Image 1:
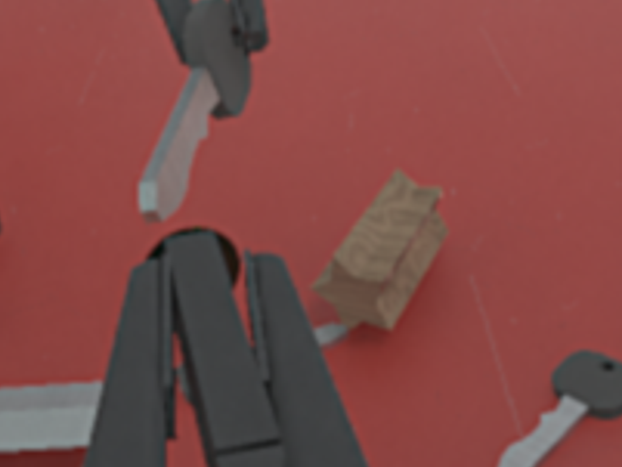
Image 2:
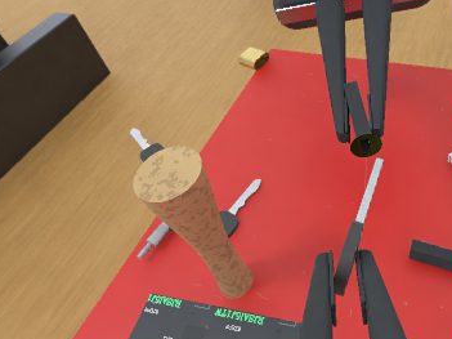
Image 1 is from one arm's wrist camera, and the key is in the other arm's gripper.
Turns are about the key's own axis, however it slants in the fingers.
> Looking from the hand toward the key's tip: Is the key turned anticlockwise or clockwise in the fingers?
Clockwise
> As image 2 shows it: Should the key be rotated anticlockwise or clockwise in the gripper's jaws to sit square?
Anticlockwise
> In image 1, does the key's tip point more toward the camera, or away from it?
Toward
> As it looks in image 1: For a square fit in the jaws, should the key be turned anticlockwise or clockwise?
Clockwise
